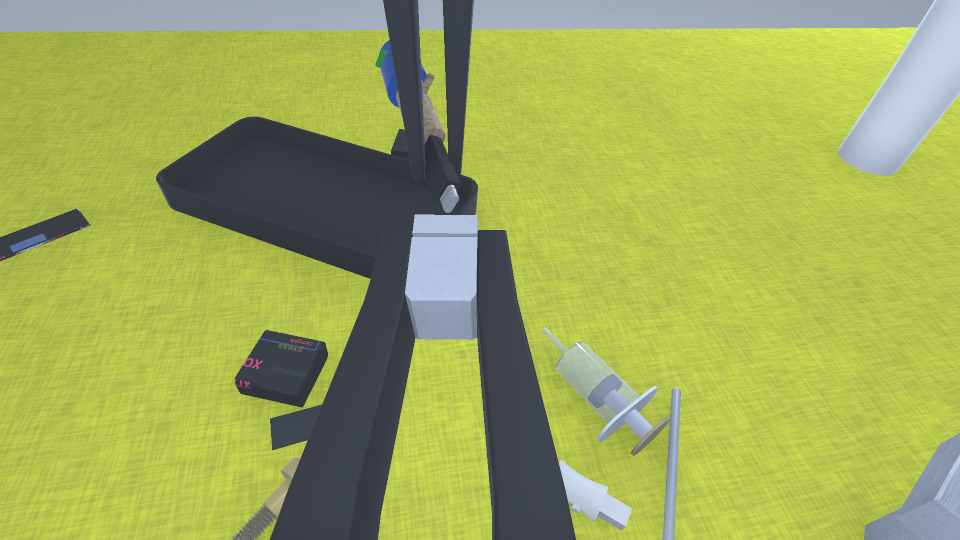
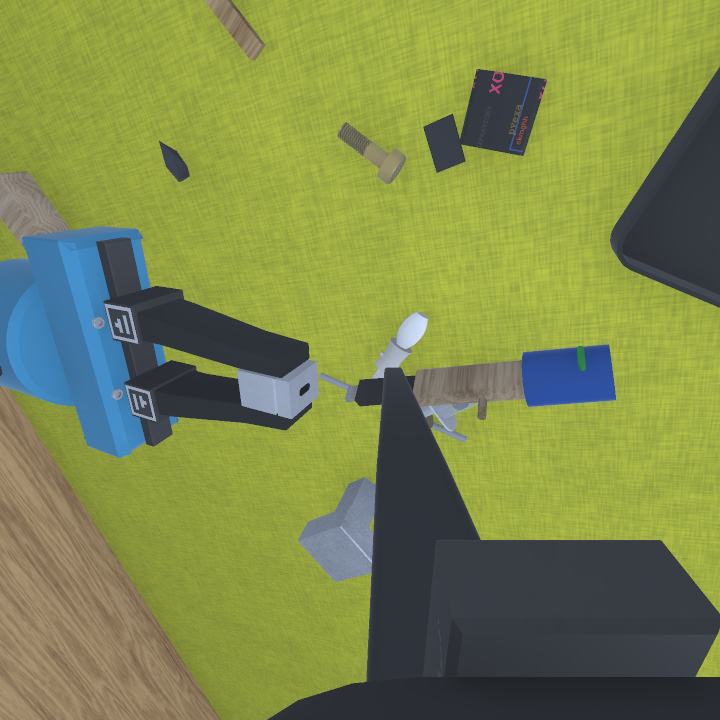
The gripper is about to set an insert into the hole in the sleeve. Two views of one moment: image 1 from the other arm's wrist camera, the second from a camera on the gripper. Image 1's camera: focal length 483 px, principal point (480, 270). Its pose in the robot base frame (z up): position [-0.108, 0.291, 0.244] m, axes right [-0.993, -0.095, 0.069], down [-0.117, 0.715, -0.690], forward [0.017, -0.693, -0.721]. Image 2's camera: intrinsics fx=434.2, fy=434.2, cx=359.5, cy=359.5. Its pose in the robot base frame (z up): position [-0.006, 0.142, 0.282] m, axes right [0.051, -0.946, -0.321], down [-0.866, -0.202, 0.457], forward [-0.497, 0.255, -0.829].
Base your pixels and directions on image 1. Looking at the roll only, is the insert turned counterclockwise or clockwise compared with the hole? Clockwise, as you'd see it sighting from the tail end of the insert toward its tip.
counterclockwise
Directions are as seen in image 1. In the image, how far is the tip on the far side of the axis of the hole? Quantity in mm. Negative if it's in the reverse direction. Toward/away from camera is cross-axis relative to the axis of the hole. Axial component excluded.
4
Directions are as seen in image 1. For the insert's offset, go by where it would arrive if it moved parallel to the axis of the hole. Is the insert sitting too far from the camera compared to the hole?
Yes
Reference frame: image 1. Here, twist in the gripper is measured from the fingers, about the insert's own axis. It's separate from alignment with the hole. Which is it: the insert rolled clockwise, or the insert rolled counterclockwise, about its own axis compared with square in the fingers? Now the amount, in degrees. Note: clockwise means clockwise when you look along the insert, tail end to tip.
31° counterclockwise
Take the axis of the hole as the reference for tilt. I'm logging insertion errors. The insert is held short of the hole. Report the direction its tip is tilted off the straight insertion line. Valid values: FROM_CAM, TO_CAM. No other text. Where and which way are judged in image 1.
TO_CAM
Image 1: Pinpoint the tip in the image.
(451, 204)
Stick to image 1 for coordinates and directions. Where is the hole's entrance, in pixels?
(448, 240)
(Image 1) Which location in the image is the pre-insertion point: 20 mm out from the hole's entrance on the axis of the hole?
(452, 186)
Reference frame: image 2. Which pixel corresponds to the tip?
(348, 393)
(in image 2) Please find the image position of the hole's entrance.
(304, 389)
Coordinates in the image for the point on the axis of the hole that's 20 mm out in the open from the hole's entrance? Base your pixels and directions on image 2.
(352, 400)
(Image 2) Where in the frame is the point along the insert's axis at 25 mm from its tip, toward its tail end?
(411, 388)
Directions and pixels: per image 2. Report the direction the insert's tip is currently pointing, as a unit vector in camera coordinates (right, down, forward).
[-0.87, 0.11, 0.49]
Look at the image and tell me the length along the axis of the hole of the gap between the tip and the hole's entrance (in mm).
16
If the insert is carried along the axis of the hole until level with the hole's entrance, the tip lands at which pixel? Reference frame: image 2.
(309, 385)
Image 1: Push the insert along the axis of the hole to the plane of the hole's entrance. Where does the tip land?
(448, 249)
